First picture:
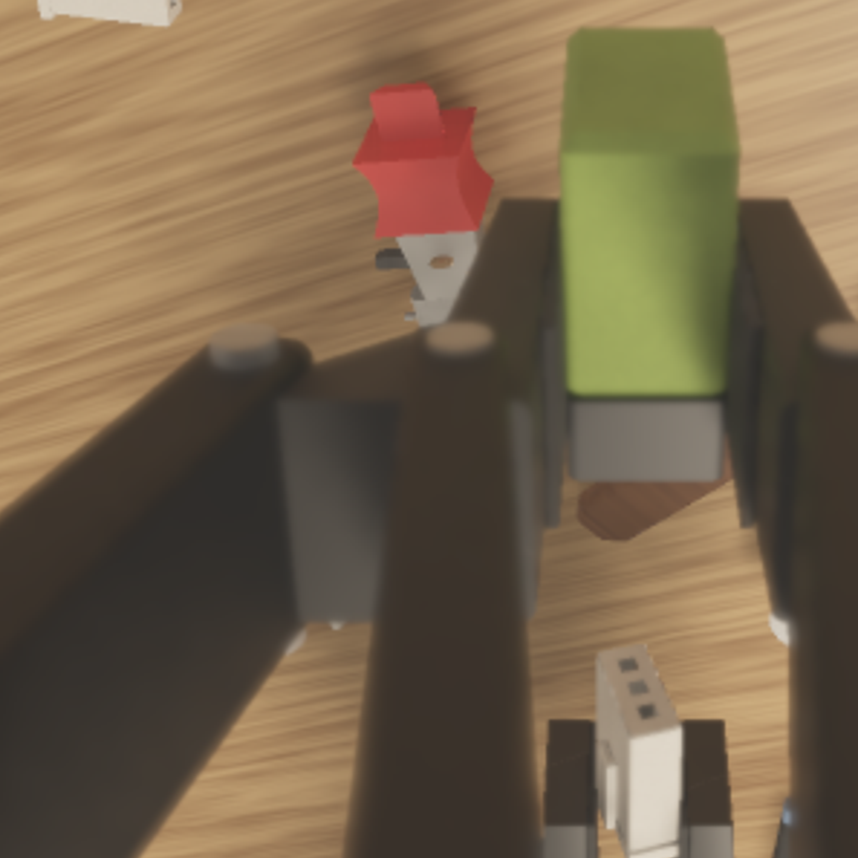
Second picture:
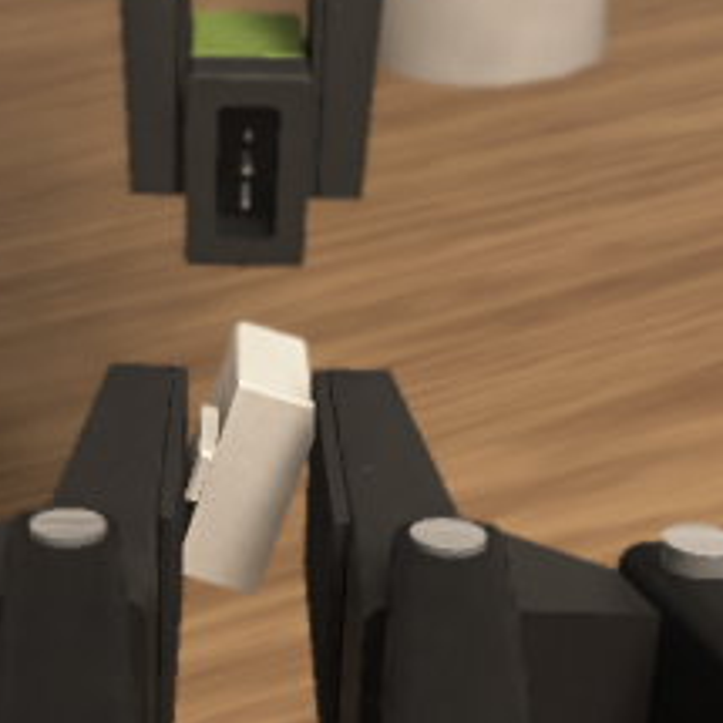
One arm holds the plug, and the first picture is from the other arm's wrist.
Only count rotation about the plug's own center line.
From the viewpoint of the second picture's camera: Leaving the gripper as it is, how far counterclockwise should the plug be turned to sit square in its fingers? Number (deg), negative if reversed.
17
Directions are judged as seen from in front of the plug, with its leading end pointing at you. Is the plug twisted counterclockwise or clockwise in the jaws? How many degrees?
counterclockwise, 17 degrees
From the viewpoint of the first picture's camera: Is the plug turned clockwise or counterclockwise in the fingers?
counterclockwise
